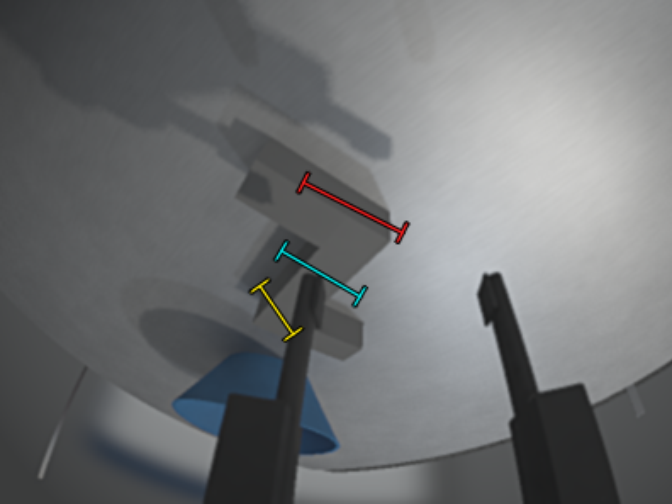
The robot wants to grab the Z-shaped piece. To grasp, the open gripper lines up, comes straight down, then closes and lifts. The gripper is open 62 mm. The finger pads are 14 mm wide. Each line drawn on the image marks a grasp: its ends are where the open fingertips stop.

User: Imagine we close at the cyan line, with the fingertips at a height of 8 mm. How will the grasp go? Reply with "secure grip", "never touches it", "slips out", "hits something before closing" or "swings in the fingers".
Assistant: secure grip
